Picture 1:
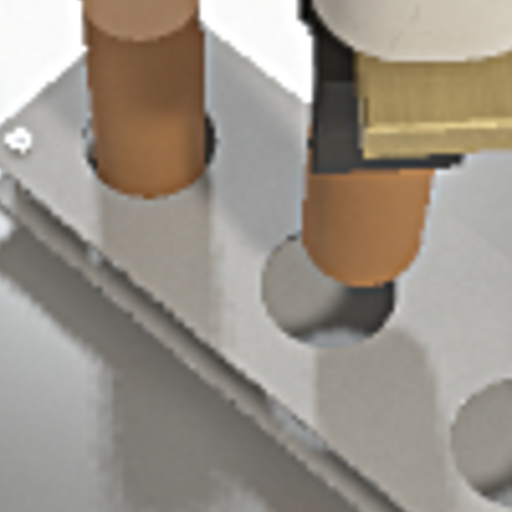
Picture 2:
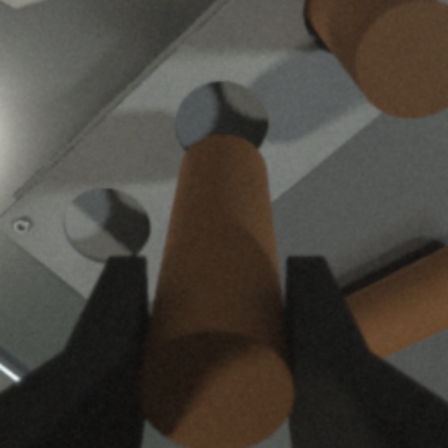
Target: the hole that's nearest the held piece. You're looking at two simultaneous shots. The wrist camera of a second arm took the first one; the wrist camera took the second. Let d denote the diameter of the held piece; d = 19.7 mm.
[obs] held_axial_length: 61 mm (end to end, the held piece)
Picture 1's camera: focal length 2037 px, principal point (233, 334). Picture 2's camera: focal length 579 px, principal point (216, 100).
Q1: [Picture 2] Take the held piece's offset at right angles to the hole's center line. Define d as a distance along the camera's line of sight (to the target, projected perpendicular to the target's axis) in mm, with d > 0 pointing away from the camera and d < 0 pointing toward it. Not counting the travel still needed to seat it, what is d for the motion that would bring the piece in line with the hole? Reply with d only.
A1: -4.5
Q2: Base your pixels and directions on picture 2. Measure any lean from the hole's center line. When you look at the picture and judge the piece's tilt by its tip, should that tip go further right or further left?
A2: The tip should go further left.
